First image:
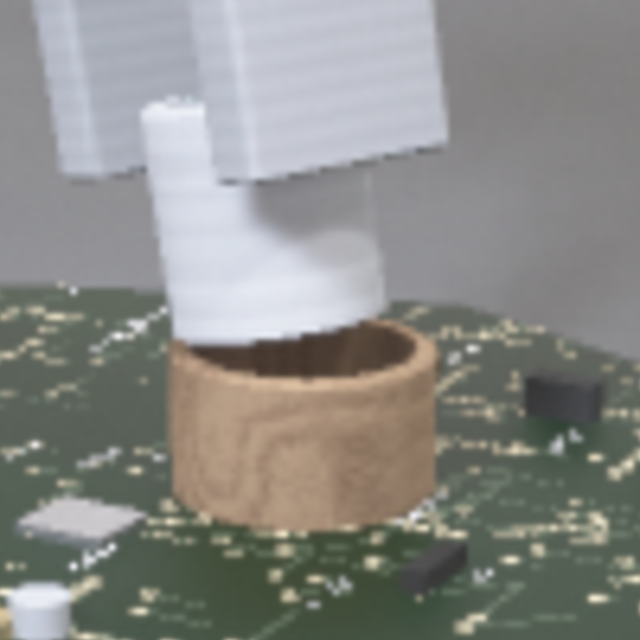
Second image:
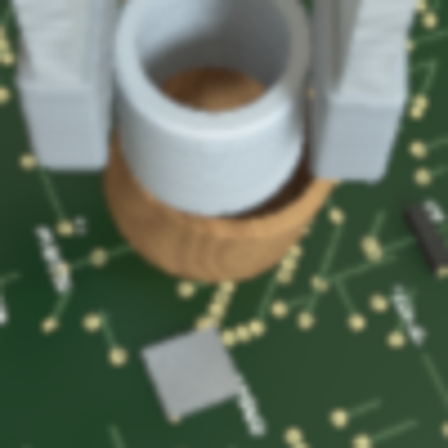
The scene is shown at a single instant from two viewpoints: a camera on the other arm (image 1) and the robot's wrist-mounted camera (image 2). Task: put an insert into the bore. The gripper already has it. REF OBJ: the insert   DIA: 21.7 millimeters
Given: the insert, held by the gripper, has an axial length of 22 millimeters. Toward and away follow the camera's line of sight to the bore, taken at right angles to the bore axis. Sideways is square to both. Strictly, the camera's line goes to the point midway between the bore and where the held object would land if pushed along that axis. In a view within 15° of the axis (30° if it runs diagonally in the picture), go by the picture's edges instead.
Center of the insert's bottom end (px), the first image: [280, 320]
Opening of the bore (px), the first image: [303, 345]
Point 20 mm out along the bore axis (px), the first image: [304, 146]
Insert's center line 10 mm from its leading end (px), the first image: [265, 220]
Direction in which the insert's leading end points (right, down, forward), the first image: [0.12, 0.94, 0.33]
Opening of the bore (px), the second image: [231, 131]
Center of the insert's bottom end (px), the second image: [211, 128]
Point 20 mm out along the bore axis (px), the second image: [268, 51]
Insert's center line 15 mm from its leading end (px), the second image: [212, 72]
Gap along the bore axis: 2.1 mm
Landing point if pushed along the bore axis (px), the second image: [207, 135]
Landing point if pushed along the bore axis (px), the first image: [280, 340]
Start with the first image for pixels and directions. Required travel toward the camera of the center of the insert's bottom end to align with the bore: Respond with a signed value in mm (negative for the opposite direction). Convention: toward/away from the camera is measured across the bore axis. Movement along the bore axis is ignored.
1.9
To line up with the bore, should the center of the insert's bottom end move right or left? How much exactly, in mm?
Right, 2.4 mm
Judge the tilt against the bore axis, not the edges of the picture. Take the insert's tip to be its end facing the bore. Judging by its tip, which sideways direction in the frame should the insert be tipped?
Left
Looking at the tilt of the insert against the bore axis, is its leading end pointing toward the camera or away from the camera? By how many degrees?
Toward, 7 deg
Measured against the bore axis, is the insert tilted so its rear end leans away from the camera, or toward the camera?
Away
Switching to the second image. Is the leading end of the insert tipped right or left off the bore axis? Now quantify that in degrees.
Right, 9 deg
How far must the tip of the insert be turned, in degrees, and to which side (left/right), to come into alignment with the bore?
9 degrees, left
